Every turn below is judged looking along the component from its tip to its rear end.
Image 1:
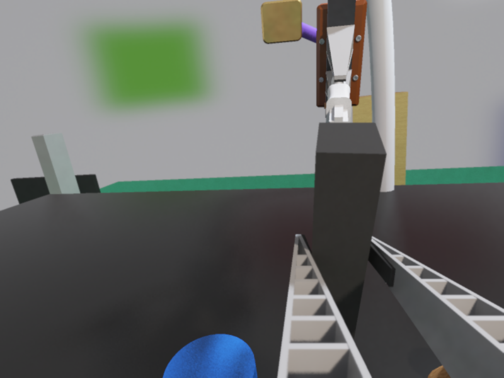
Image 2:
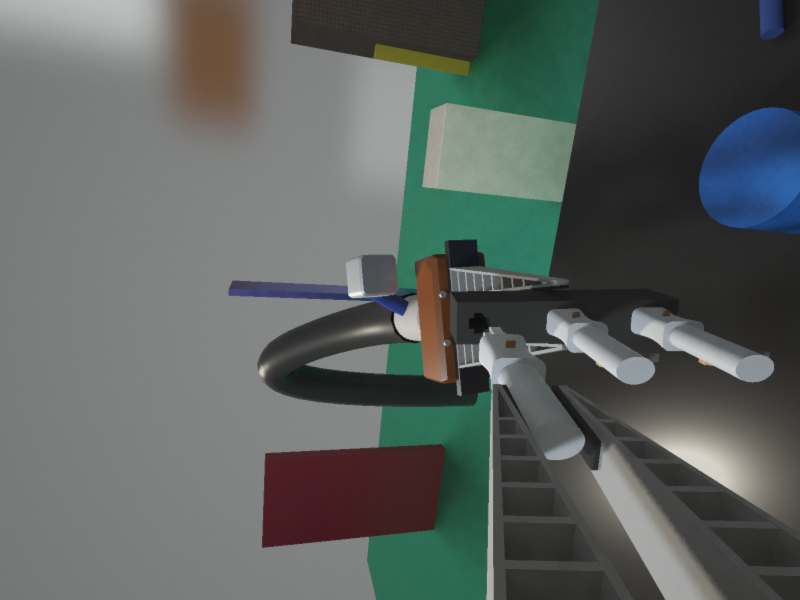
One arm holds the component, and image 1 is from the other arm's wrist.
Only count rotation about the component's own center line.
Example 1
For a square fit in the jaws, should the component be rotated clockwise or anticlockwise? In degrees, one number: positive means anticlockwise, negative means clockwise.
0.0
